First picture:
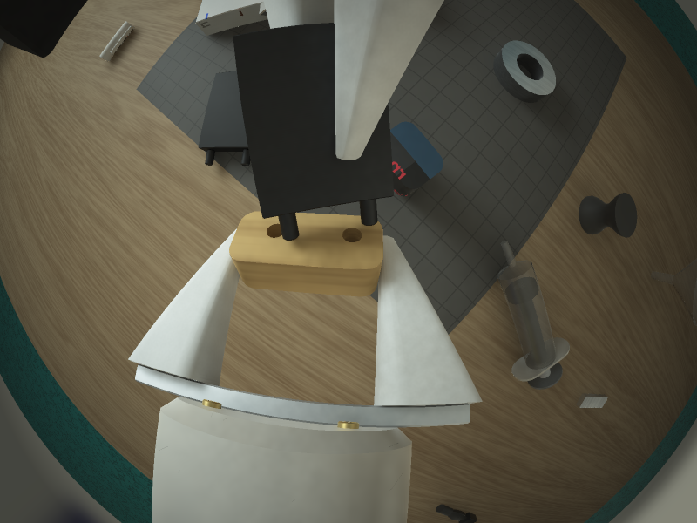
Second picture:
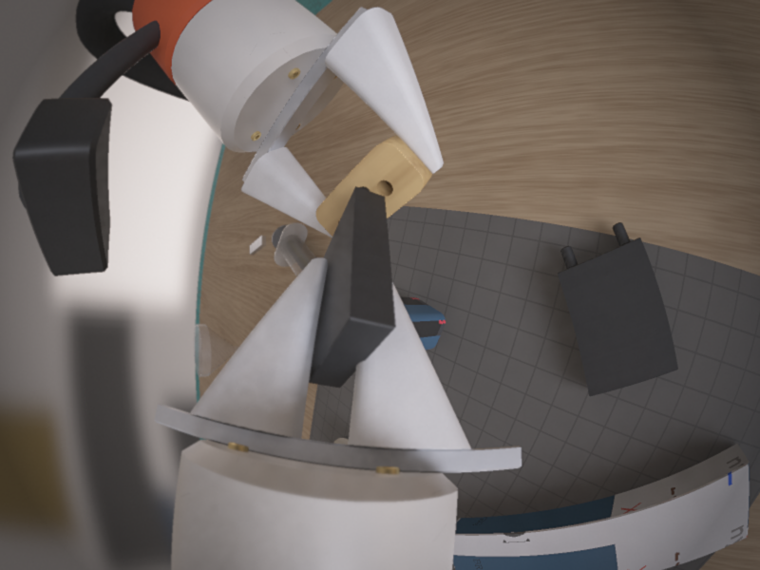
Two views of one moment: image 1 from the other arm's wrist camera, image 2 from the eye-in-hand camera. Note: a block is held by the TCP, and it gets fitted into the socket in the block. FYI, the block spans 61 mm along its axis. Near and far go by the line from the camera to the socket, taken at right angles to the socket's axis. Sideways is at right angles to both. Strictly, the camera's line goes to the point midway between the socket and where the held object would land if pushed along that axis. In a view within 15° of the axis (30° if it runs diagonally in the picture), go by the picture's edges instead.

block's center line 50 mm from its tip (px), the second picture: [345, 325]
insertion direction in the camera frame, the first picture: [-0.03, 0.60, 0.80]
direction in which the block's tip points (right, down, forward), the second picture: [-0.04, -0.76, 0.65]
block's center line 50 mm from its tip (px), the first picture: [310, 65]

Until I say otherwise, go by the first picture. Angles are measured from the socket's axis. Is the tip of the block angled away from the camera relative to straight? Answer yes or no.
no

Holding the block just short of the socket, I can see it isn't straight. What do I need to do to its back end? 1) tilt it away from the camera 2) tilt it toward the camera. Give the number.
2

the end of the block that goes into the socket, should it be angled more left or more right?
left

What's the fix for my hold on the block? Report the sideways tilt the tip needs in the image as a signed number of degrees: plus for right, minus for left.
-5°

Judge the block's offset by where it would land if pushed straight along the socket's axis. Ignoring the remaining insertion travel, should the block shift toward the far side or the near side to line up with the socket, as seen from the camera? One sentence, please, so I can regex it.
It should shift toward the far side.

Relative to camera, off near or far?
Near

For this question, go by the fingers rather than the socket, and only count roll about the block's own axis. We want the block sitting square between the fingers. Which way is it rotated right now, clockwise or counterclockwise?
Right now it's rotated clockwise, by 24°.

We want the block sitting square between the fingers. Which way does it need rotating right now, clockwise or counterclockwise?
It needs rotating counterclockwise, by 24°.
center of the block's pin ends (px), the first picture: [331, 230]
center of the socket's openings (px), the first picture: [313, 232]

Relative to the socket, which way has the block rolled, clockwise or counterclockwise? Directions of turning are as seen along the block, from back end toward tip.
counterclockwise

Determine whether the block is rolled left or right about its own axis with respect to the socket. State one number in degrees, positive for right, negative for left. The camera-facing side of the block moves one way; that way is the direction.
17
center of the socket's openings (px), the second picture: [363, 207]
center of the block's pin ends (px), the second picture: [350, 216]
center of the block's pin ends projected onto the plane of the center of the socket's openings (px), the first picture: [331, 235]
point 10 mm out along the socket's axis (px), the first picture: [310, 209]
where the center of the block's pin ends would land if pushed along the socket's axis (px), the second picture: [353, 214]
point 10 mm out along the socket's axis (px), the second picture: [352, 218]
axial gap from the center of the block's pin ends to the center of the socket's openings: 2 mm

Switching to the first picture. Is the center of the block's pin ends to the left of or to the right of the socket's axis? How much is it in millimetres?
right, 6 mm

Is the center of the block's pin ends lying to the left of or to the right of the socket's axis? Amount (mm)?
right, 6 mm

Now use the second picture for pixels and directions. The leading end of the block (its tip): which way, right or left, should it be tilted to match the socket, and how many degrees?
Right, 23°
